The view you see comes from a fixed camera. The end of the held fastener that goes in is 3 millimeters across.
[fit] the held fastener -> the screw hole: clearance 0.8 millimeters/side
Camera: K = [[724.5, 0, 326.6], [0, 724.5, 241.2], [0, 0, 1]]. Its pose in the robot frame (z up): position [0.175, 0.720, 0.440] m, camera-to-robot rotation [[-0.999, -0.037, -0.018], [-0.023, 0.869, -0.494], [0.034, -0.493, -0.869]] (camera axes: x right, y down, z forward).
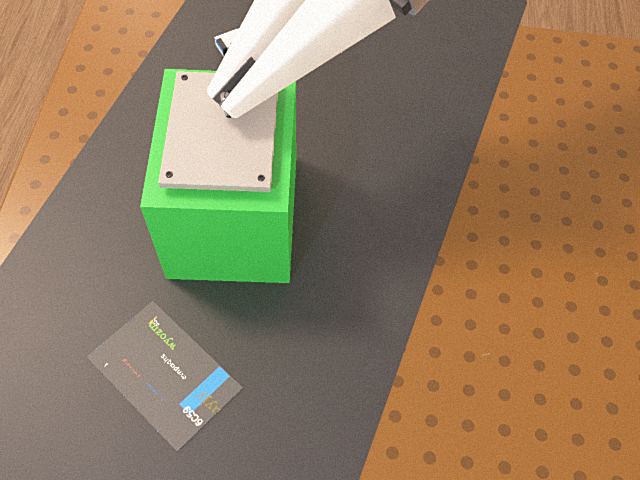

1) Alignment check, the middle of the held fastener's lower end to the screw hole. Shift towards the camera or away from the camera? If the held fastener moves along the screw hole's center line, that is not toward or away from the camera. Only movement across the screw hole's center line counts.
Away
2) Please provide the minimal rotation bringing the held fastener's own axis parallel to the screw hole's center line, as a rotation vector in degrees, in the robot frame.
[-1, 1, 0]
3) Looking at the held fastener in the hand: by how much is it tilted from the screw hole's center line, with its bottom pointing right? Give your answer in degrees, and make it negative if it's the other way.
-1
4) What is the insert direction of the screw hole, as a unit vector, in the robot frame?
[0.00, 0.00, -1.00]
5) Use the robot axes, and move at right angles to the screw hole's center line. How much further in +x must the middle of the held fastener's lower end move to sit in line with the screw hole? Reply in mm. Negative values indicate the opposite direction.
-1
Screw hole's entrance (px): (229, 115)
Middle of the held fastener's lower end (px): (227, 114)
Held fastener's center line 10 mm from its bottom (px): (225, 103)
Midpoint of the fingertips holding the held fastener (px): (220, 106)
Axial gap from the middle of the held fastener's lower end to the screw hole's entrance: 2 mm
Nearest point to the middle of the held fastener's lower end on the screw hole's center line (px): (228, 112)
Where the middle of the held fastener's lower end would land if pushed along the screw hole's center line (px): (227, 117)
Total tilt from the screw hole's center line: 1°
